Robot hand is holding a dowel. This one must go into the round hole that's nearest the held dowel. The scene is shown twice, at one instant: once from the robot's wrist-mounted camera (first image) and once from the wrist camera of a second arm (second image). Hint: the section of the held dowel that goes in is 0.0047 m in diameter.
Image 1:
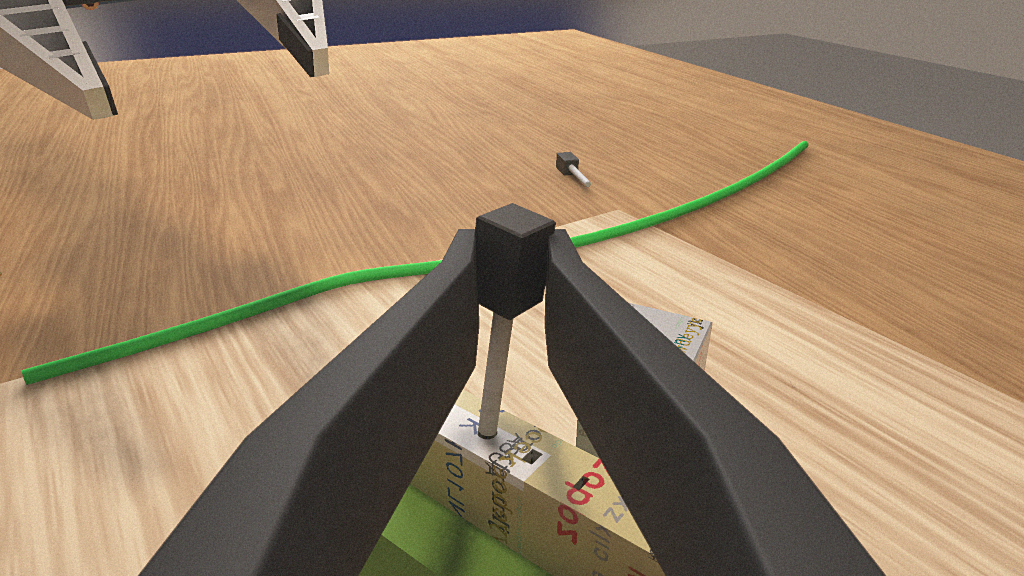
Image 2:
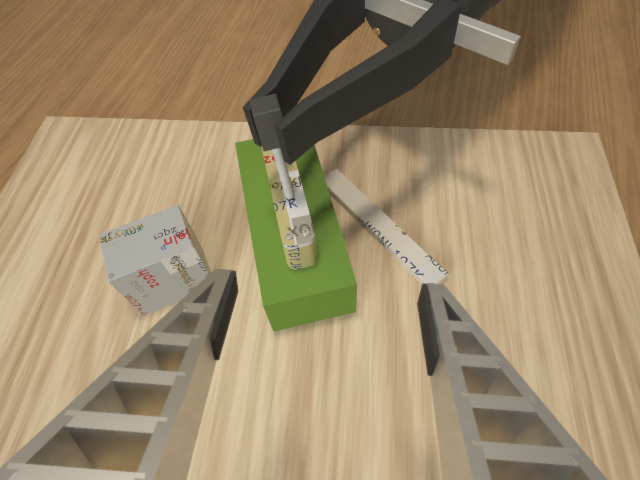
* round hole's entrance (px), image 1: (487, 432)
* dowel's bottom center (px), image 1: (487, 431)
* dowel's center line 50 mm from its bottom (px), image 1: (512, 251)
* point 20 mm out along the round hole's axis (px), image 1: (485, 366)
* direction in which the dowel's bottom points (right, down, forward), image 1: [-0.12, 0.86, 0.50]
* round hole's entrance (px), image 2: (290, 196)
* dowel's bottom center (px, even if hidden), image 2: (290, 196)
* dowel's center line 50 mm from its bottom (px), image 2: (268, 119)
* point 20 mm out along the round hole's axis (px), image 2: (285, 172)
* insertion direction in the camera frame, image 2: [0.05, 0.52, 0.85]
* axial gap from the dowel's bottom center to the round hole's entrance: 0.4 mm
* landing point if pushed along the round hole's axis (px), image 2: (290, 197)
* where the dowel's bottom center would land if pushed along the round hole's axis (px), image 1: (487, 432)
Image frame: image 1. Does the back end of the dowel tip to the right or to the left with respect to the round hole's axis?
right
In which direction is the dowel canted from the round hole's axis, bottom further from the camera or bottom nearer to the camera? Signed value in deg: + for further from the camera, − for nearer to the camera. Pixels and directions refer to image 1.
1
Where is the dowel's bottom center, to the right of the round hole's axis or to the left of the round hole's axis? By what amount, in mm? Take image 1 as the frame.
0.0 mm
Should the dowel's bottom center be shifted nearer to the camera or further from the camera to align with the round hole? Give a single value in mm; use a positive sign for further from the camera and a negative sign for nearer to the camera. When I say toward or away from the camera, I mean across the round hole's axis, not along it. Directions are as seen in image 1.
-0.1
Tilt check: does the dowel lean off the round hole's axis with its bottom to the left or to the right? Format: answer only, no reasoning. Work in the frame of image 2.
right
